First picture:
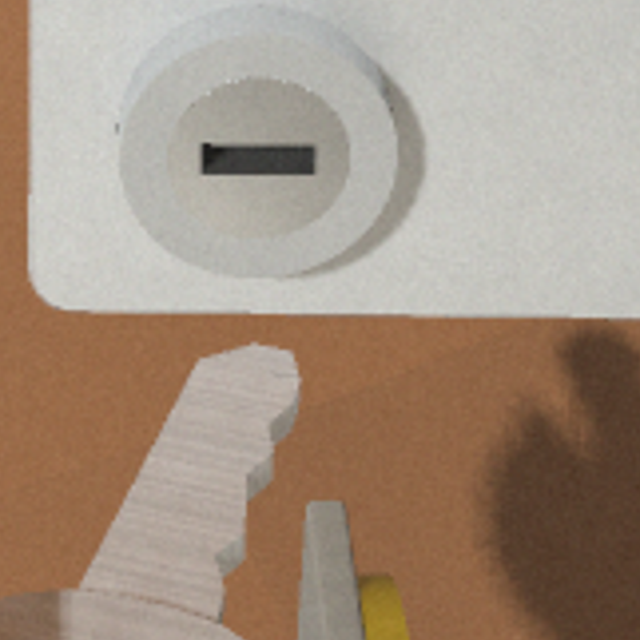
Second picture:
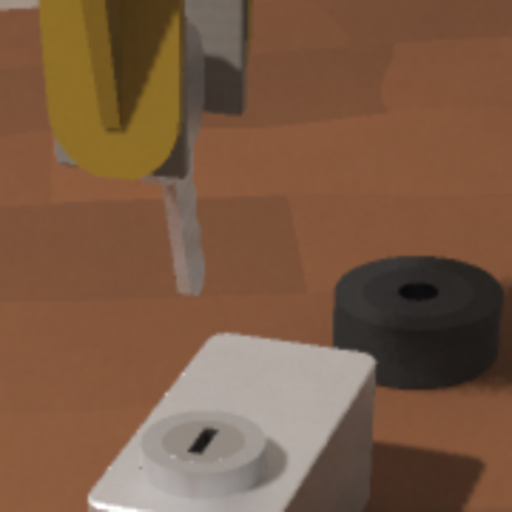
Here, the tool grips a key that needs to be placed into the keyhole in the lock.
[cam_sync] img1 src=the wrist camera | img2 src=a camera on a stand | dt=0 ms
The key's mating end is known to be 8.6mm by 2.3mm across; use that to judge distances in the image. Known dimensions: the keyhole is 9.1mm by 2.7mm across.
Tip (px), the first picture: (272, 361)
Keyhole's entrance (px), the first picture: (258, 159)
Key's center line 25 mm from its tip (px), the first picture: (161, 595)
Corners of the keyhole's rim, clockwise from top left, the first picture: (201, 143), (316, 145), (314, 175), (200, 173)
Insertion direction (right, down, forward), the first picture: [-0.01, -0.44, 0.90]
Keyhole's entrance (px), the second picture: (203, 441)
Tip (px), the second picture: (194, 288)
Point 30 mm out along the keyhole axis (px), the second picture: (202, 287)
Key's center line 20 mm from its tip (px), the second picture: (182, 198)
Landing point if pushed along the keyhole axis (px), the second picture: (196, 442)
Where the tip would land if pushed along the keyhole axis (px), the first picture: (248, 148)

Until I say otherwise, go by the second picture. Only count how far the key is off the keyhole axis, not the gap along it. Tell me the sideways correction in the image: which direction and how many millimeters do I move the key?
Right, 1.2 mm

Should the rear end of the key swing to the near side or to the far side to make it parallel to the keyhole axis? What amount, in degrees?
Far side, 18°
